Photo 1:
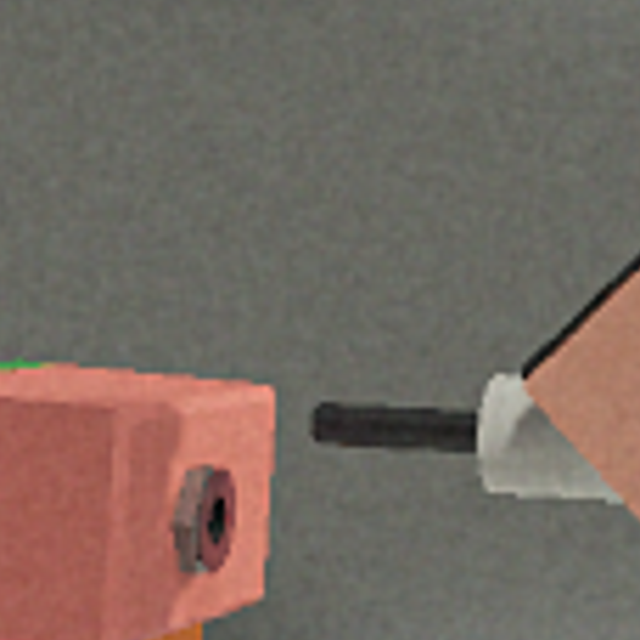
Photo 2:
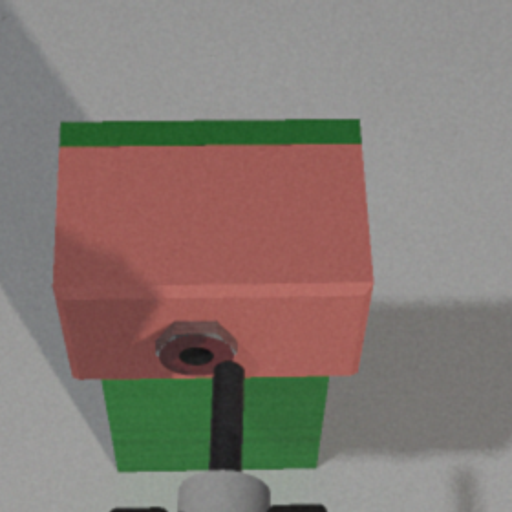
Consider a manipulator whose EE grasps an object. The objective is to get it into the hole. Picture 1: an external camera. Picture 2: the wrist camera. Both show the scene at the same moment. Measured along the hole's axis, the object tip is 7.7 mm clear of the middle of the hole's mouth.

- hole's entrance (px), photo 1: (217, 521)
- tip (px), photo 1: (315, 423)
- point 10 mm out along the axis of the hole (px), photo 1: (318, 531)
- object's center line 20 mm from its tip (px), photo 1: (516, 435)
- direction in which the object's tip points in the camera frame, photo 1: [-0.97, -0.06, 0.25]
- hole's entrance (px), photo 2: (196, 356)
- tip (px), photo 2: (228, 366)
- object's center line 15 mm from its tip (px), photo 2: (225, 470)
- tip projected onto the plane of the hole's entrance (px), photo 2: (227, 315)
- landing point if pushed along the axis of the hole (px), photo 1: (239, 415)
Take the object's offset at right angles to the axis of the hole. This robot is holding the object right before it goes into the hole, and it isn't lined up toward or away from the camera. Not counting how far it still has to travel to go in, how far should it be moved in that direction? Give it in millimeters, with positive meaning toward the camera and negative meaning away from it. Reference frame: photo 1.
+3.2 mm
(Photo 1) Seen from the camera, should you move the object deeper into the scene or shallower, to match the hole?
Shallower
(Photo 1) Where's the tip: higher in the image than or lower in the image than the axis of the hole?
higher
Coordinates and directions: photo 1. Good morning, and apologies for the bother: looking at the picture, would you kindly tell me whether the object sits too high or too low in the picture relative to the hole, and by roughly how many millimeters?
Too high, by 10.1 mm
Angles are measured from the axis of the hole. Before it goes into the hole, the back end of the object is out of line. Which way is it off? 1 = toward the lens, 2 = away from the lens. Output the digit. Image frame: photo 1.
1
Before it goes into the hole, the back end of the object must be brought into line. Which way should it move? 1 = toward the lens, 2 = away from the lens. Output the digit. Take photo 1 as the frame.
2
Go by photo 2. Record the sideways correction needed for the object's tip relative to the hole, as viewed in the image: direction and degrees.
Left, 3°
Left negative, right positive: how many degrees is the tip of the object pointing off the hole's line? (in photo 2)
3°
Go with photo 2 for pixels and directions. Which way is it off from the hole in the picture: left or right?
Right
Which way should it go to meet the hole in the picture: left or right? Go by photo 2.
Left
